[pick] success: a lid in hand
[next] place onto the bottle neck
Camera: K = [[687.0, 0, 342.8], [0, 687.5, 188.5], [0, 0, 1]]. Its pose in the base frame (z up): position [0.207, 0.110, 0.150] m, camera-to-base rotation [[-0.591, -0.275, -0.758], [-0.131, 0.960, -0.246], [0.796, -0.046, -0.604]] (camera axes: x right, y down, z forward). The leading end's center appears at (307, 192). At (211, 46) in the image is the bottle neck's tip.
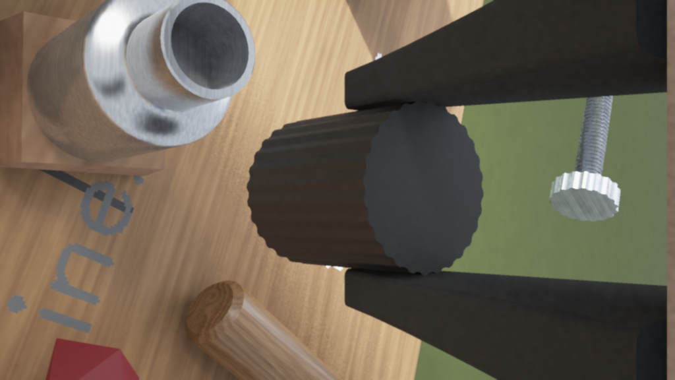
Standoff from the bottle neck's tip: 9.2 mm
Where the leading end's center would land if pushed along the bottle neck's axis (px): (275, 194)
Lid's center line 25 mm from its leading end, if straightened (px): (418, 182)
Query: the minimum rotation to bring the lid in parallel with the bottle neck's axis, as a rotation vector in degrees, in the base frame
[1, 1, 0]
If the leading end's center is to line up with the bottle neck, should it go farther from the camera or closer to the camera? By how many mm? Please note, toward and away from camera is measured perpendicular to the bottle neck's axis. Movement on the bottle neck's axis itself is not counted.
Closer, 5.1 mm
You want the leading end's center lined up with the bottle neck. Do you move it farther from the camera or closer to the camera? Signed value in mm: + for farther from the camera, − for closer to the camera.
-5.1
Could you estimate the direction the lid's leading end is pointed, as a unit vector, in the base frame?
[-0.21, -0.08, -0.98]
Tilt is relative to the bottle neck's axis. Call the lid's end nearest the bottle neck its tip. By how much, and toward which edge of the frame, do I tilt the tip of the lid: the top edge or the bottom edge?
2° toward the bottom edge
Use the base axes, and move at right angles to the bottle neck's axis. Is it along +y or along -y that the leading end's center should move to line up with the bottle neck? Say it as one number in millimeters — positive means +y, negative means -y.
-20.5
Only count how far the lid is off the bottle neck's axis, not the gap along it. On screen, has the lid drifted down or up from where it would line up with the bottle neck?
Down
